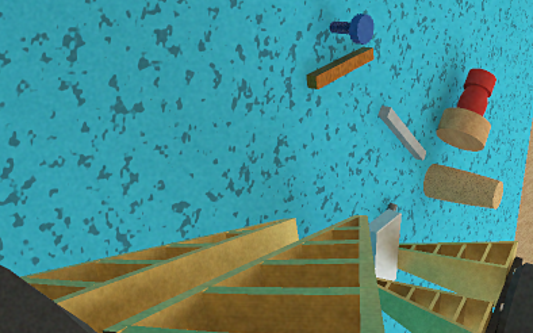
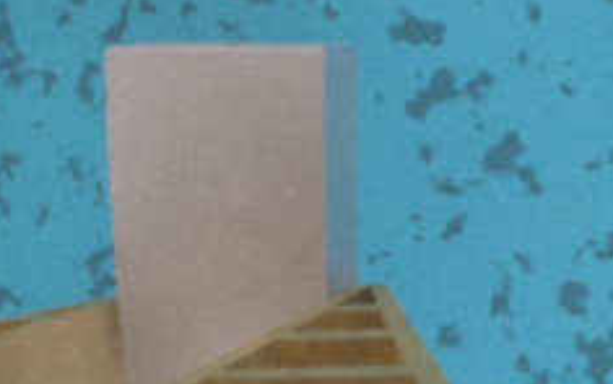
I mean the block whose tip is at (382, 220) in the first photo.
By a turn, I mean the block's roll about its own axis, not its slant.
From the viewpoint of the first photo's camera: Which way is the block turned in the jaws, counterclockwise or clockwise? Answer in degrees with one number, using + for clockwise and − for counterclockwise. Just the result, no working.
+7
